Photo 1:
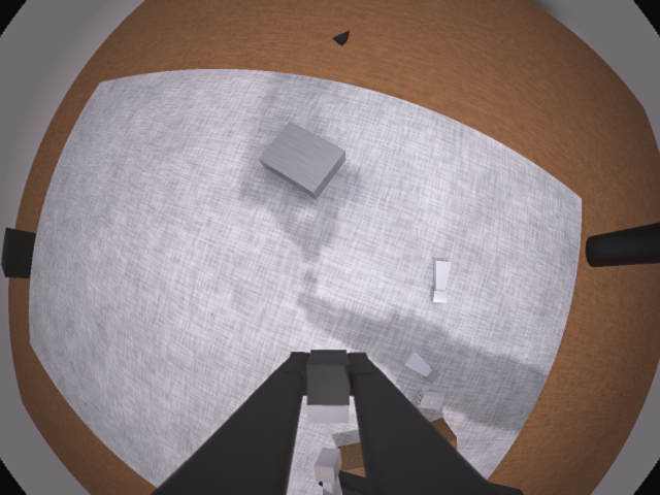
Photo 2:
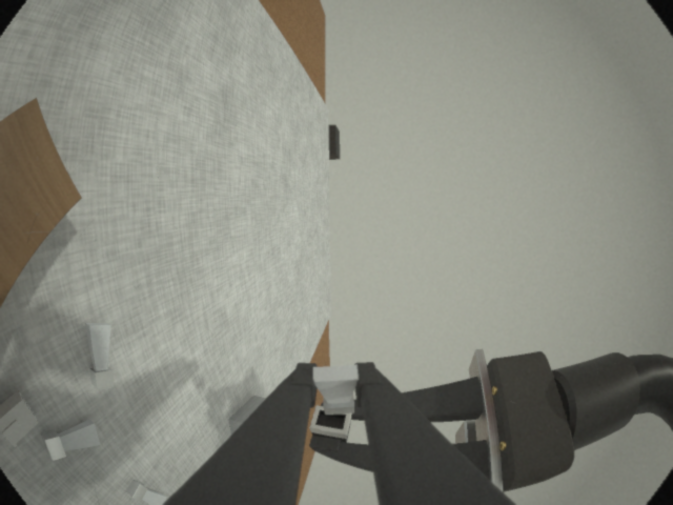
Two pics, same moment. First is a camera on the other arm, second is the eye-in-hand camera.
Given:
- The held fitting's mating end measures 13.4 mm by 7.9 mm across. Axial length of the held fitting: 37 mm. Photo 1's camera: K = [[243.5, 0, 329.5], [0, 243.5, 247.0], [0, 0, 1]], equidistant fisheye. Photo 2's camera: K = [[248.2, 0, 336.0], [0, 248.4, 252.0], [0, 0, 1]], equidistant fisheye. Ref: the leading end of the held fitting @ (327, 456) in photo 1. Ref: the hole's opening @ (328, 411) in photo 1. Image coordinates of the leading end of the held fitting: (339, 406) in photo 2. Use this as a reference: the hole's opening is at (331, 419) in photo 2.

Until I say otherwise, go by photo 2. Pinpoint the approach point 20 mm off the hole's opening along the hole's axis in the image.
(329, 406)
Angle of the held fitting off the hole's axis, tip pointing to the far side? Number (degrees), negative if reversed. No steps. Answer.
4
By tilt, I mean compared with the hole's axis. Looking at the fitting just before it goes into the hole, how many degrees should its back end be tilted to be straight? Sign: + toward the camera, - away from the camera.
-4°
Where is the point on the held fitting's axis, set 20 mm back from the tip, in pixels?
(337, 391)
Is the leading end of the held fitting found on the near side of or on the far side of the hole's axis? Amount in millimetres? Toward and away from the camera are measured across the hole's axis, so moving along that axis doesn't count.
Near side, 1.3 mm
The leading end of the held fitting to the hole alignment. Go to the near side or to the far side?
Far side
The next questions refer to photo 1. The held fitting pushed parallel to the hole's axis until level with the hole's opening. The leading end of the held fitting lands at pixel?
(327, 417)
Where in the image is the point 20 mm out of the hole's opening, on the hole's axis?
(327, 448)
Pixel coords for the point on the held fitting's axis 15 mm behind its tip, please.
(330, 479)
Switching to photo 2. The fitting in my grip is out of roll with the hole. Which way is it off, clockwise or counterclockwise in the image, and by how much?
Counterclockwise, by 14°.
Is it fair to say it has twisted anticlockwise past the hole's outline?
Yes
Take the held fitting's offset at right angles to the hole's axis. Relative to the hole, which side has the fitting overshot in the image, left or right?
Right
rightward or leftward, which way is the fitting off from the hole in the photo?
rightward
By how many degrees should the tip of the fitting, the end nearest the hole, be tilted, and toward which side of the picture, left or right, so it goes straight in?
2° to the left
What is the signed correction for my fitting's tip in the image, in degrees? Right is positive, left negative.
-2°
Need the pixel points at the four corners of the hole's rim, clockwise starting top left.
(319, 409), (346, 414), (343, 430), (315, 424)
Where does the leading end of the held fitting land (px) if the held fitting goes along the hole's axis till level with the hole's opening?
(339, 421)
